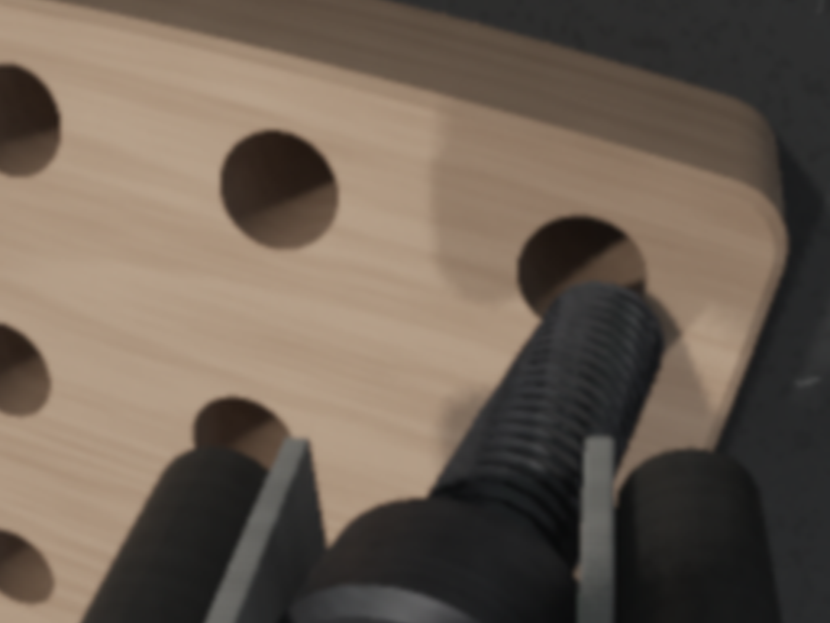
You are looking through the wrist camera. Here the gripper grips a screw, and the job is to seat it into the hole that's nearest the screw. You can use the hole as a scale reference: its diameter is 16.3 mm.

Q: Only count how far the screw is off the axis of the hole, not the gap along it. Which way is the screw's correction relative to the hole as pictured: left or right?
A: Left

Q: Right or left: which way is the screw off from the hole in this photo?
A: It's off to the right.

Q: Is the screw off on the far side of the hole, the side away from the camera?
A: Yes

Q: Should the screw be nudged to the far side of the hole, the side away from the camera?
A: No

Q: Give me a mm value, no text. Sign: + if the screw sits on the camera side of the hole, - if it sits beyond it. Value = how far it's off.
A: -6

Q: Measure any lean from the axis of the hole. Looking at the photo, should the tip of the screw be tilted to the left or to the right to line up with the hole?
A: To the left.

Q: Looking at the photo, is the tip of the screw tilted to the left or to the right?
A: To the right.
